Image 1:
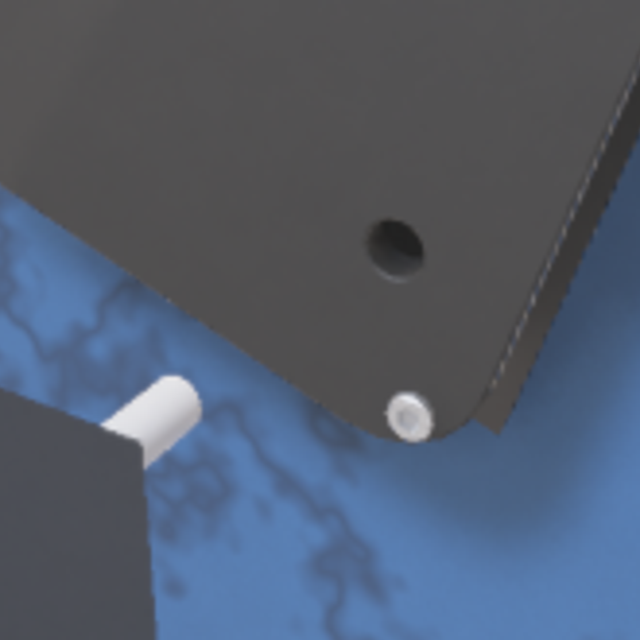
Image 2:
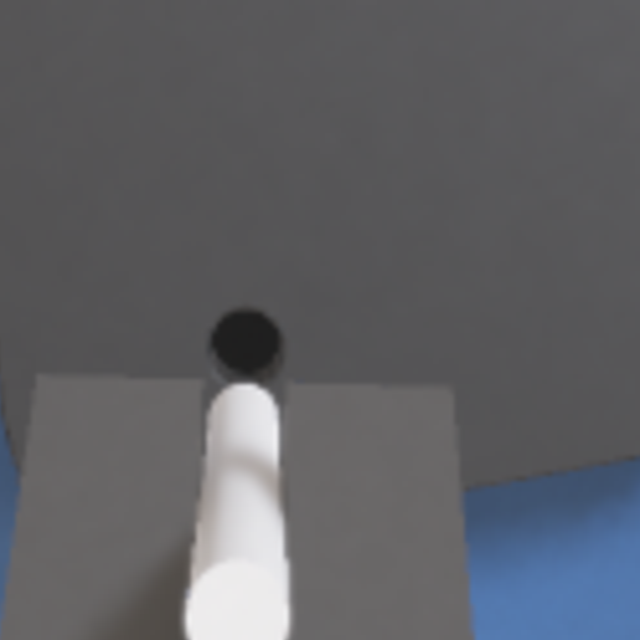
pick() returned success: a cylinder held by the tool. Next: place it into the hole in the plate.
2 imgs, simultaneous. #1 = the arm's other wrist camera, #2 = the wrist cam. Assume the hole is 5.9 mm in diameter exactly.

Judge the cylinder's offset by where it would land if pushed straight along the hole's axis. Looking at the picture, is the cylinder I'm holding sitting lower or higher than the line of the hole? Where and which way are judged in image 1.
higher
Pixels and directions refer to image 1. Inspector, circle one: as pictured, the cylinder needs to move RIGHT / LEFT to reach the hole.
Right
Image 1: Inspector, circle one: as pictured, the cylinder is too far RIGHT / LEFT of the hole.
Left
